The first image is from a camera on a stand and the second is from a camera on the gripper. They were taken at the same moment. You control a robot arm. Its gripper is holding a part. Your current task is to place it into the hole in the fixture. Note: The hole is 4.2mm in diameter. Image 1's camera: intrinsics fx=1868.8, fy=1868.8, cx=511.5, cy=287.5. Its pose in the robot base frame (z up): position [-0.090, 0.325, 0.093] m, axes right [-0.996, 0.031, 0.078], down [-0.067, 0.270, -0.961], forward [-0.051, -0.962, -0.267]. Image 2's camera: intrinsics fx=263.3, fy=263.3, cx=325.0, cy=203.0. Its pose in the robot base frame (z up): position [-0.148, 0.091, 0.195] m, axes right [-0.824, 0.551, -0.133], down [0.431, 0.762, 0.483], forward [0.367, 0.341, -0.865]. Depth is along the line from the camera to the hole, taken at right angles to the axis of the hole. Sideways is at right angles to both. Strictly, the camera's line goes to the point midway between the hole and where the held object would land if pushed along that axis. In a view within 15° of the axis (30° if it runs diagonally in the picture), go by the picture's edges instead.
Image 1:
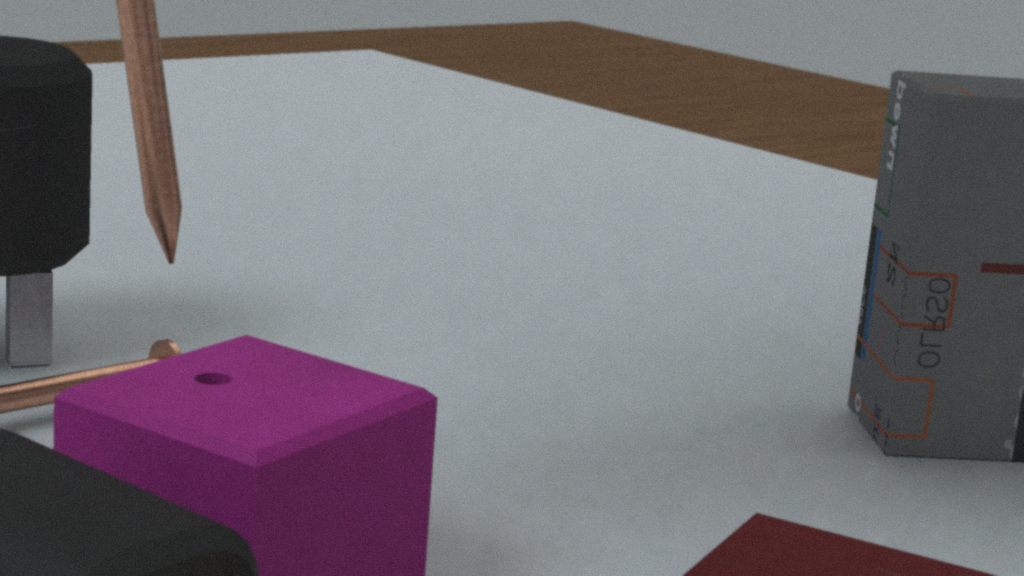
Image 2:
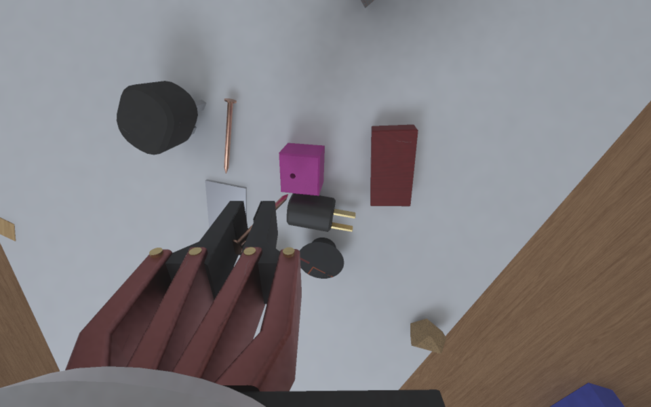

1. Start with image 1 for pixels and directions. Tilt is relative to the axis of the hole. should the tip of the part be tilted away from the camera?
yes
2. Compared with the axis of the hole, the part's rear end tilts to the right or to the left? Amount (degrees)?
left, 9.4°
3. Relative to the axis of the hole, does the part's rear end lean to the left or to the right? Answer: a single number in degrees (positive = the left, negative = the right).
9.4
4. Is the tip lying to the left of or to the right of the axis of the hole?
left
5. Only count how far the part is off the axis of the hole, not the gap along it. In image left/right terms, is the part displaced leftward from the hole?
Yes
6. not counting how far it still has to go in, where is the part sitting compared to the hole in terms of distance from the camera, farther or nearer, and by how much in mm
nearer, 5.4 mm
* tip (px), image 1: (171,263)
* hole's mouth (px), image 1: (213,378)
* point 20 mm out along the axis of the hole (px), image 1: (219,203)
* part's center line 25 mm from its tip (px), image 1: (138,26)
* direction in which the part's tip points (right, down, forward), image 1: [0.10, 0.98, 0.17]
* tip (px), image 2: (287,194)
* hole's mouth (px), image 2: (292,176)
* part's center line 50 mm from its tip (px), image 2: (245,236)
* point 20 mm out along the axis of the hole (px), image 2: (285,188)
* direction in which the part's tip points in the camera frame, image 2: [0.33, -0.47, 0.82]
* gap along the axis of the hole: 14.6 mm
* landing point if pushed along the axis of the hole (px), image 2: (293,185)
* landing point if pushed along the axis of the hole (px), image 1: (167,393)
